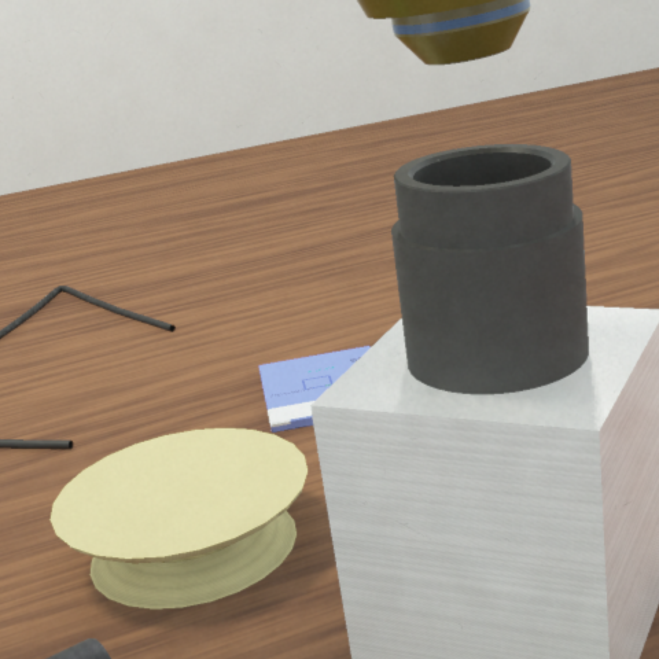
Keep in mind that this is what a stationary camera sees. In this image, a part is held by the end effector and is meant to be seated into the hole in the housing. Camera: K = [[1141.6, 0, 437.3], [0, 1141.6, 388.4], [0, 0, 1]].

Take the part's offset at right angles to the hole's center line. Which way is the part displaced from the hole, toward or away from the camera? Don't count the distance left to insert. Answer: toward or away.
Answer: away
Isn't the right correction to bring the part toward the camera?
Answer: Yes
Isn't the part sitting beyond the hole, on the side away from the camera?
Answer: Yes
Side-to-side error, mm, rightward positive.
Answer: -1.0 mm
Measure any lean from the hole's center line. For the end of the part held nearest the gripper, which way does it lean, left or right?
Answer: left
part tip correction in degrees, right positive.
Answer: -5
